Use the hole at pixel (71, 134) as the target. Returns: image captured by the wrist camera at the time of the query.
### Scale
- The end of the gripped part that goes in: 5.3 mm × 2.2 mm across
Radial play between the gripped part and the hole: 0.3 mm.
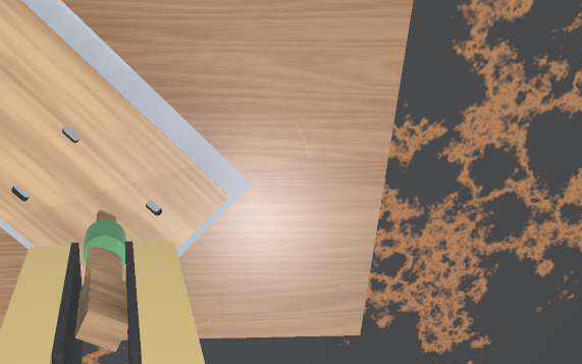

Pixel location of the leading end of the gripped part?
(106, 215)
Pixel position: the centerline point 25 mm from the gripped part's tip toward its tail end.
(105, 257)
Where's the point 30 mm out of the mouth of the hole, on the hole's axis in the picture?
(63, 149)
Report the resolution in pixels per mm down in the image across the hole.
3.4
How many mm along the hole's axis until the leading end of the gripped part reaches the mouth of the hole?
Can't tell exactly when looking along the axis: roughly 15 to 31 mm. A side view would help.
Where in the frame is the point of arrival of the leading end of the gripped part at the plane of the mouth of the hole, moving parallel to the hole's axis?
(106, 199)
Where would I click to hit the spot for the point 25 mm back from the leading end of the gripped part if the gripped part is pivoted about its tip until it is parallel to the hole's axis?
(106, 246)
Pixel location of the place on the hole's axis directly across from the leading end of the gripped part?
(66, 143)
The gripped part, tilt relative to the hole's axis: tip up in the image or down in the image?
up
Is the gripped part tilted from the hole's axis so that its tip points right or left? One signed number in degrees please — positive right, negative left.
1
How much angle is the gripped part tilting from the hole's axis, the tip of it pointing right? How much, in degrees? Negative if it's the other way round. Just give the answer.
1
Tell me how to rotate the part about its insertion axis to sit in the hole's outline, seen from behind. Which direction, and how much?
Clockwise, 19 degrees
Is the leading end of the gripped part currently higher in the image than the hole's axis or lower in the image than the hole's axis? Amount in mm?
19.7 mm lower
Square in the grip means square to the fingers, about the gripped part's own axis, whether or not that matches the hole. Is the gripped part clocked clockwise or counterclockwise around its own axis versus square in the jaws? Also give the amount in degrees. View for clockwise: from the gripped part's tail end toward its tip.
25° clockwise
